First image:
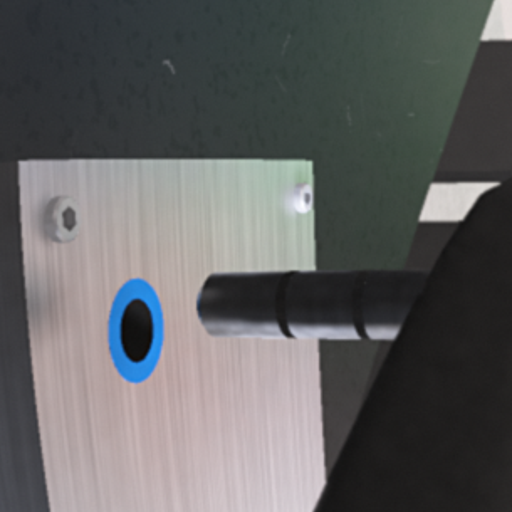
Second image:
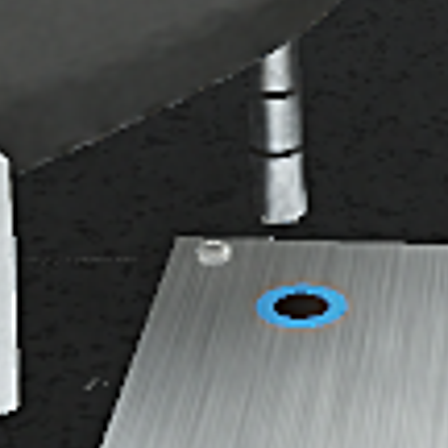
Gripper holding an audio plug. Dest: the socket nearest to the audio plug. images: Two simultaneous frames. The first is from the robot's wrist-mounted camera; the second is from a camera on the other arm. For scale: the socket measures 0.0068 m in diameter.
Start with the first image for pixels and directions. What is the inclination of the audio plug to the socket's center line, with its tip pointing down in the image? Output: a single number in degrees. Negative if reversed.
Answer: 0
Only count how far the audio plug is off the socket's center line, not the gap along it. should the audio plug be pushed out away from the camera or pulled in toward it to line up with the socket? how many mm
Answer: pushed out away from the camera, 3.1 mm
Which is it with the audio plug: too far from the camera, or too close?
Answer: Too close to the camera, 3.1 mm.
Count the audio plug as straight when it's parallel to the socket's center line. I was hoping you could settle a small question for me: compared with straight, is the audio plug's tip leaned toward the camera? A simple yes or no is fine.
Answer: No
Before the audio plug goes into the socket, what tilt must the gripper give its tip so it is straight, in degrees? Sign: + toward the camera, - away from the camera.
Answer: +2°
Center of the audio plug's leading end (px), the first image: (207, 304)
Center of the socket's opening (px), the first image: (136, 330)
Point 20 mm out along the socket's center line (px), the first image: (309, 333)
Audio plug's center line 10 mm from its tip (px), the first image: (299, 304)
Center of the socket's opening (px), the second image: (301, 306)
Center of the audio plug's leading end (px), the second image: (281, 217)
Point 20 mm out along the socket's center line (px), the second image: (298, 154)
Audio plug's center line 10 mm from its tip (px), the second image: (276, 140)
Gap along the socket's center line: 10.3 mm
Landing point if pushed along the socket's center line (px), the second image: (282, 293)
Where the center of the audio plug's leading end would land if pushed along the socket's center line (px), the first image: (121, 304)
